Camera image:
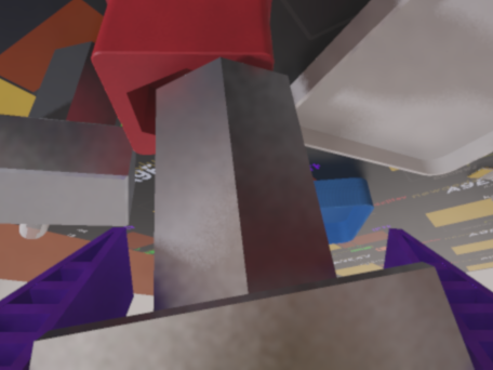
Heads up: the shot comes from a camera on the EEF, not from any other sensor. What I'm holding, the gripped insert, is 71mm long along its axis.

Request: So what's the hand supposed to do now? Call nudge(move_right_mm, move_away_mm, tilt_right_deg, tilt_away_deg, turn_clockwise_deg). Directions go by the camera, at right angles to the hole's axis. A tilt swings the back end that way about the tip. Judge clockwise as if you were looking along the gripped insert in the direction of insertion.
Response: nudge(-9.0, 8.0, -6, -2, 3)
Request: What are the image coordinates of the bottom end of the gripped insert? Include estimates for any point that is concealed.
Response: (226, 103)
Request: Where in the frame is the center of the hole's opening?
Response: (193, 113)
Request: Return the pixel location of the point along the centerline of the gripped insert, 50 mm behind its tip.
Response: (250, 310)
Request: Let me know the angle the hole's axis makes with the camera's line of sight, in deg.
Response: 55°
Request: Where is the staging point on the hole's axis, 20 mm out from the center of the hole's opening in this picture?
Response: (189, 176)
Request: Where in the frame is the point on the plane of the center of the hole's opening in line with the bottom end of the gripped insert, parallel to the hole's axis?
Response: (226, 97)
